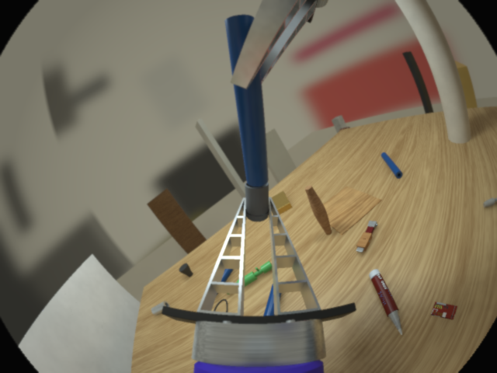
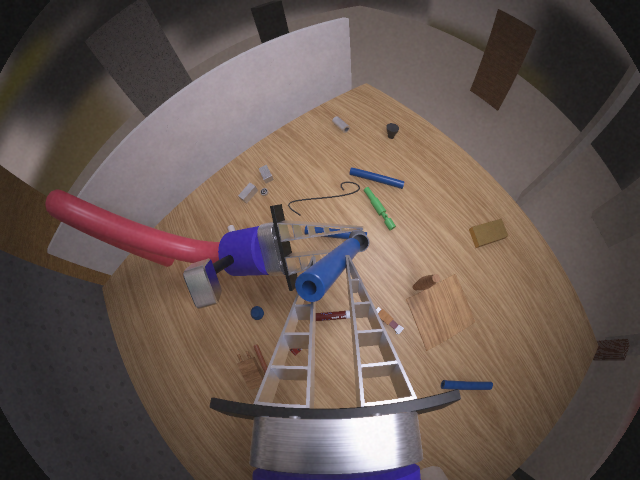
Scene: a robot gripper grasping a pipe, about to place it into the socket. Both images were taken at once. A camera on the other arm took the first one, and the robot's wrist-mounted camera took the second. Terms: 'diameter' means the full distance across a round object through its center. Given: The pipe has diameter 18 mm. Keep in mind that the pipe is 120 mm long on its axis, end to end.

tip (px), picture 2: (351, 246)
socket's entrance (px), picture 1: (256, 183)
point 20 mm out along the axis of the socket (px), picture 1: (256, 161)
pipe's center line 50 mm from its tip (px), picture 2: (340, 257)
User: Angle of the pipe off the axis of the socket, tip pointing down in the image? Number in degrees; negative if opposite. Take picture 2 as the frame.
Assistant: 1
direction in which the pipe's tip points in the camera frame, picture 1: [0.11, 0.80, 0.59]
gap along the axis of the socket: 6.9 mm
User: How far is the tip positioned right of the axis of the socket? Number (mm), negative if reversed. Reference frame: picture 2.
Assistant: -9.0
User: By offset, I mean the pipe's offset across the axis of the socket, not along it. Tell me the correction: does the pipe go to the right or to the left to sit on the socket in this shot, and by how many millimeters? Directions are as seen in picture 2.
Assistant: To the right, 9.0 millimeters
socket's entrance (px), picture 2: (359, 242)
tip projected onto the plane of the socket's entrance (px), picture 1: (257, 187)
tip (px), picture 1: (257, 179)
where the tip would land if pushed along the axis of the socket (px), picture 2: (351, 245)
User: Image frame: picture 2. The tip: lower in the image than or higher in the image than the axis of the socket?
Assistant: lower
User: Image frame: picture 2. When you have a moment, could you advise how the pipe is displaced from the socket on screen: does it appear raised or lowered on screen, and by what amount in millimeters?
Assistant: Lowered, 2.6 mm
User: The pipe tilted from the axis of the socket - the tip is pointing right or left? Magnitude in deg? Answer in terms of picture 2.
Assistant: right, 14°
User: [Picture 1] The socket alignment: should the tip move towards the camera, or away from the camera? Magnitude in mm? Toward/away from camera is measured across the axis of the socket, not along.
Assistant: away, 9.3 mm
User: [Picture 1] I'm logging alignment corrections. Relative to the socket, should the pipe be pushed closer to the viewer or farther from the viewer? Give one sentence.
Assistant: It should be pushed farther from the viewer.
